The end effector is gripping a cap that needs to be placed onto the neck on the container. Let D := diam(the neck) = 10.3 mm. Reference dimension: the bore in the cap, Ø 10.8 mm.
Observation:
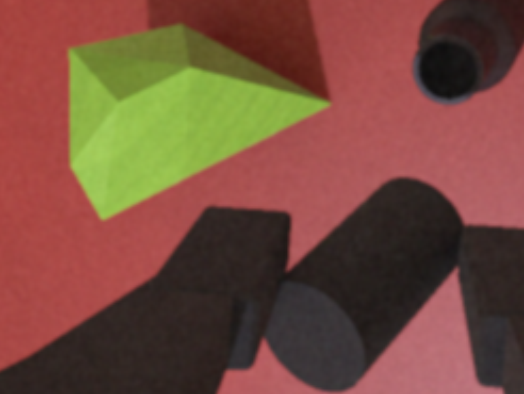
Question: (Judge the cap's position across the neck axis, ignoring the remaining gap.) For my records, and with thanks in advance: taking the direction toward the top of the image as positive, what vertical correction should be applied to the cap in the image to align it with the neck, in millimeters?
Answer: +14.2 mm

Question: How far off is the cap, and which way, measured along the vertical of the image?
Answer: 14.2 mm toward the bottom

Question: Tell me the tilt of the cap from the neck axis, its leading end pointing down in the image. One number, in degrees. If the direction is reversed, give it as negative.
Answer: -10

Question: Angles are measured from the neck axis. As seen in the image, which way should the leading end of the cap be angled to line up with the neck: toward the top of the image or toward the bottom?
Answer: bottom

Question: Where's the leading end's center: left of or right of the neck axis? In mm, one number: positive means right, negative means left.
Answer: 0.8

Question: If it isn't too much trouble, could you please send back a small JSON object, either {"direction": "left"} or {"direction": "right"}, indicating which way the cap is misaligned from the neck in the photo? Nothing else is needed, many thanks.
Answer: {"direction": "right"}
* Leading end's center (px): (419, 225)
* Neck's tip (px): (447, 70)
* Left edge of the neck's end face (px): (411, 68)
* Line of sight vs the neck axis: 18 degrees
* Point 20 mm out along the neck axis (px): (415, 111)
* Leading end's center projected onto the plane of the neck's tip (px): (452, 167)
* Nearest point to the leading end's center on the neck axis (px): (413, 114)
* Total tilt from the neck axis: 20 degrees
